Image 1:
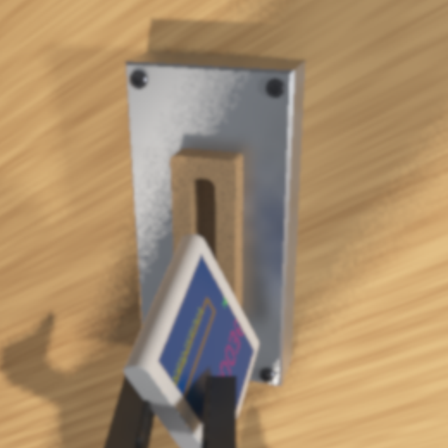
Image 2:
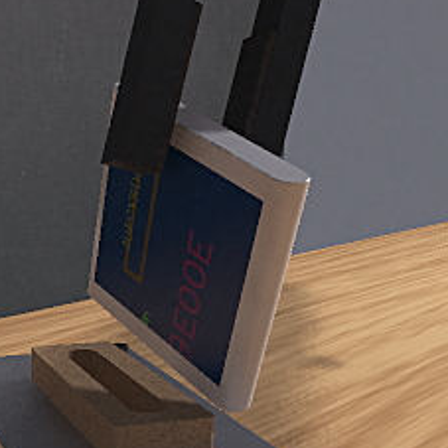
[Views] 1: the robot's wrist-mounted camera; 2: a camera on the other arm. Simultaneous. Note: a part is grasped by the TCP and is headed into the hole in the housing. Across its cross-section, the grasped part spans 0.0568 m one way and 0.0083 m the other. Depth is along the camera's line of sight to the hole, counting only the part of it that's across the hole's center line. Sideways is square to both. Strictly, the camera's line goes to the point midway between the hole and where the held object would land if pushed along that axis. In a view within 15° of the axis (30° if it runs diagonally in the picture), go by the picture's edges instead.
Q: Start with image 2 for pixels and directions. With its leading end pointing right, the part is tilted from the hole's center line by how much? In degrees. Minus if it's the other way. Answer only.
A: -7.2
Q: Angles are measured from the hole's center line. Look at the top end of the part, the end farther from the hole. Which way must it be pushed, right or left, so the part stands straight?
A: Left
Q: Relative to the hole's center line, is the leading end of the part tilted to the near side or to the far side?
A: Far side
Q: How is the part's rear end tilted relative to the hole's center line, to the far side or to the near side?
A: Near side
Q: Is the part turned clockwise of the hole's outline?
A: No.
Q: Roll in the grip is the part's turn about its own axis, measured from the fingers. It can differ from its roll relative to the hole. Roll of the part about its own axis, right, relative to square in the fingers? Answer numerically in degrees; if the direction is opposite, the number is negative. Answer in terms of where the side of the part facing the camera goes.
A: +23.0
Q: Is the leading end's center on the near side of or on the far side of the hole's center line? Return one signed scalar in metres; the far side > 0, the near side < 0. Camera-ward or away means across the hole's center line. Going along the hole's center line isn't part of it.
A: -0.005
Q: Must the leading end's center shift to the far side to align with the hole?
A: Yes
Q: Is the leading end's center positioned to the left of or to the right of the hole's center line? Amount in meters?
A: 0.012 m right
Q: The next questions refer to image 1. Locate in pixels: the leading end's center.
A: (222, 294)
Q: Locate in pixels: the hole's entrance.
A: (204, 256)
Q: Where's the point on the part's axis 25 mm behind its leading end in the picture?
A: (201, 352)
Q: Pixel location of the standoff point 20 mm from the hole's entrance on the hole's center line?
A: (185, 281)
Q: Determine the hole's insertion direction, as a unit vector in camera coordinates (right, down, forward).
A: [0.27, -0.42, 0.87]
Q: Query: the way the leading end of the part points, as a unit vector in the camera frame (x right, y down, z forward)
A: [0.25, -0.70, 0.67]
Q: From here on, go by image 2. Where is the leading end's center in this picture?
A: (163, 344)
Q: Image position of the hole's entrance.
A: (111, 377)
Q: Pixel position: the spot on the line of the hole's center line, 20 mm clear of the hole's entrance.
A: (112, 295)
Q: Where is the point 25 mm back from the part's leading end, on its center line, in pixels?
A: (181, 248)
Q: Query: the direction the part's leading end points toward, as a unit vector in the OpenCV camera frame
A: [-0.10, 0.80, 0.59]
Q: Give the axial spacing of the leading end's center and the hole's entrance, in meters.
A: 0.010
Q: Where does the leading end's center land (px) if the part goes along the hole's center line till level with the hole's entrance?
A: (162, 383)
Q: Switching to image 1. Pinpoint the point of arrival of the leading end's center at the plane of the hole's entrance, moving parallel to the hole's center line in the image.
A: (230, 282)
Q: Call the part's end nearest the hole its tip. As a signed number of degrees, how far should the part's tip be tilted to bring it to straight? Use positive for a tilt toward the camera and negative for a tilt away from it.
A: -17.3°
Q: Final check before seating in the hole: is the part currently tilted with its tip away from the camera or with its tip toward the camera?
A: It is tilted with its tip 17.3° toward the camera.
